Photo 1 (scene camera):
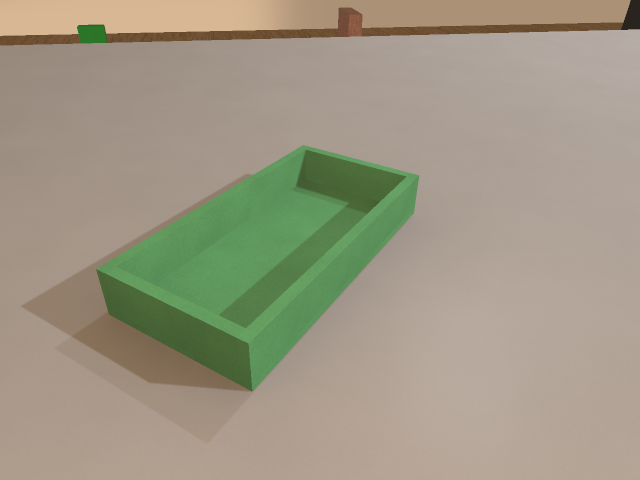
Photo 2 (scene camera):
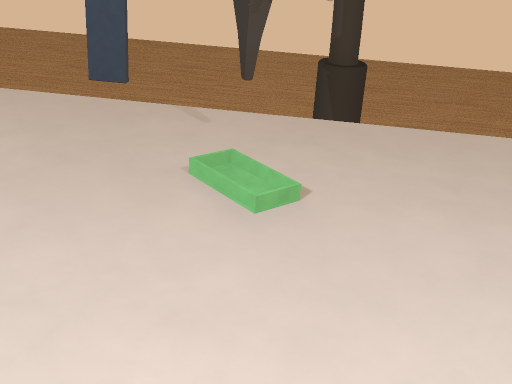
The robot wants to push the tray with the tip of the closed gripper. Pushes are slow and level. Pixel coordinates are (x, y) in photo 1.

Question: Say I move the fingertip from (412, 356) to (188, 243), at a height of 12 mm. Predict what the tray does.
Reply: It slides, and turns clockwise by about 45° (seen from above).
